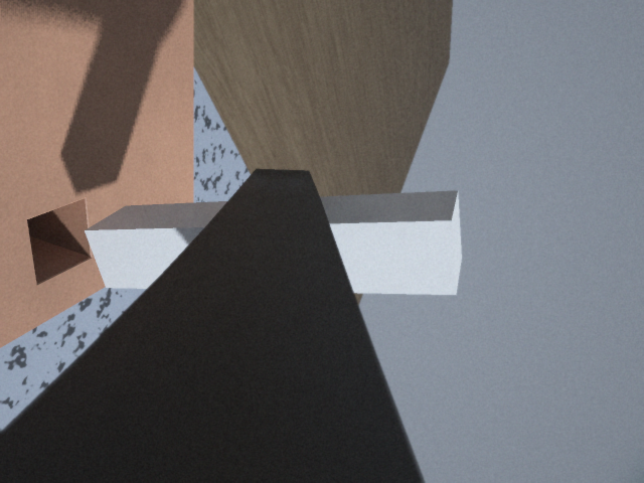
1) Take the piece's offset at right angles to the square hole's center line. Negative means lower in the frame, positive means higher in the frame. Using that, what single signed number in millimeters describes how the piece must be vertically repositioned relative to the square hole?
-3 mm

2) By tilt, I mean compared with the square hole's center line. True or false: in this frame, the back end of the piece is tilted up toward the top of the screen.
True

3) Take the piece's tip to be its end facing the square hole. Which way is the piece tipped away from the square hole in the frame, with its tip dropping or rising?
dropping

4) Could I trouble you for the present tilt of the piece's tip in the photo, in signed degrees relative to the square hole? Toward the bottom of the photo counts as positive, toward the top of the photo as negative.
+15°

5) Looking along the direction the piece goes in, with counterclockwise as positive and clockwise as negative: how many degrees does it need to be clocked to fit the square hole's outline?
-4°

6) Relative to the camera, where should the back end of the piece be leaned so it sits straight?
Away from the camera
